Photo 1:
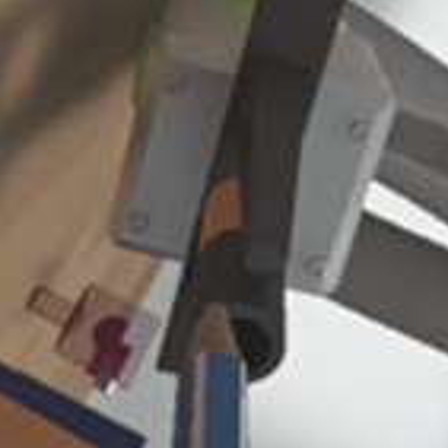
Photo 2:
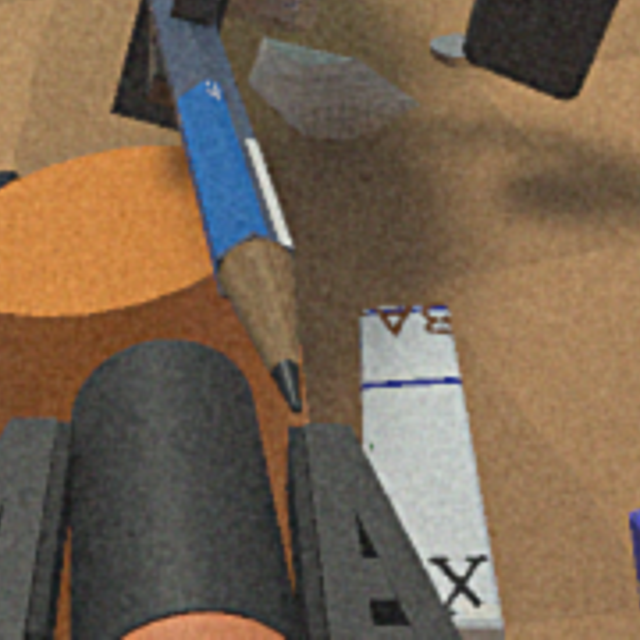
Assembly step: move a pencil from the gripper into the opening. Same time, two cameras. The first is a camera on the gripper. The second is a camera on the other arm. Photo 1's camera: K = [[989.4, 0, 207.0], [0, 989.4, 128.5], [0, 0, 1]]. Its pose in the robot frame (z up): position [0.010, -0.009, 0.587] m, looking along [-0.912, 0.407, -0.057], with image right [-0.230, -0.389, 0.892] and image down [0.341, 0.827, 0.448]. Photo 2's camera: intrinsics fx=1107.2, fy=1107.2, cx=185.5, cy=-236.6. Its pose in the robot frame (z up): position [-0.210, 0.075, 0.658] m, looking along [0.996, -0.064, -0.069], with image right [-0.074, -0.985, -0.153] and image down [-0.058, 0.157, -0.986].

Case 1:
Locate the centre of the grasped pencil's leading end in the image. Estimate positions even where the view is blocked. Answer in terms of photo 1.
(215, 291)
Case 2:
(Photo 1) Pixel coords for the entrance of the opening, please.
(237, 345)
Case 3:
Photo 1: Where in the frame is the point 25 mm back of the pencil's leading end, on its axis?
(211, 418)
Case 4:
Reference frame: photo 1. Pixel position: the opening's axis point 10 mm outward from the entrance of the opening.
(234, 387)
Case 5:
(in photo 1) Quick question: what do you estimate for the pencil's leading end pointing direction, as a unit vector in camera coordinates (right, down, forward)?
[0.02, -0.47, 0.88]
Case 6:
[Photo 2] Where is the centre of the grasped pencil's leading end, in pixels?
(296, 410)
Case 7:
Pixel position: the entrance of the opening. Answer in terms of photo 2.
(163, 417)
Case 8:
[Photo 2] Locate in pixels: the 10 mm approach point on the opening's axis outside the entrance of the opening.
(154, 330)
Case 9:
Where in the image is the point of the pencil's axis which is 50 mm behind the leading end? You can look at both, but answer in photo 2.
(205, 100)
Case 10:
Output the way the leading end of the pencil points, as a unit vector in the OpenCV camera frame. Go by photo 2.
[0.15, 0.29, -0.95]
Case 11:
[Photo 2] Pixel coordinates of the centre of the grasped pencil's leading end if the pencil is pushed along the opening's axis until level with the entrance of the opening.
(311, 469)
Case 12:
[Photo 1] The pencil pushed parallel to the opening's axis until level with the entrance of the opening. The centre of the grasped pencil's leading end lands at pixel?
(217, 267)
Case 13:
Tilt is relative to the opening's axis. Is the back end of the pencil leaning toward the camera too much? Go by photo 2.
Yes
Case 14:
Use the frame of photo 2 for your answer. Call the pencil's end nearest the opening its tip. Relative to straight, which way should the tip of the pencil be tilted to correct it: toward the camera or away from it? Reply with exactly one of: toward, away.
toward
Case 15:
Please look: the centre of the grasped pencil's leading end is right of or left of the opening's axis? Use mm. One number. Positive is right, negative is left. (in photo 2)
+12
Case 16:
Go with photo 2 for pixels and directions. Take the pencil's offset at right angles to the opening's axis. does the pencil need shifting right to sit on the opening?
no
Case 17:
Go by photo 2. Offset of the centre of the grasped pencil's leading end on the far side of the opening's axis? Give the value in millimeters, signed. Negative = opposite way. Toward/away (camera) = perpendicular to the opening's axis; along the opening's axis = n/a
+9
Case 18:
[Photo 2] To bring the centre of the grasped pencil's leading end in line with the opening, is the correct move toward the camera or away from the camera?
Toward
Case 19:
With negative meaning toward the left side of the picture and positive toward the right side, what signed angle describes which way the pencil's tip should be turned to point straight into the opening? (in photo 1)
+2°
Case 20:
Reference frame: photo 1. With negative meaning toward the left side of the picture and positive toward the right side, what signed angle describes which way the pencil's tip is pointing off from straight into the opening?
-2°
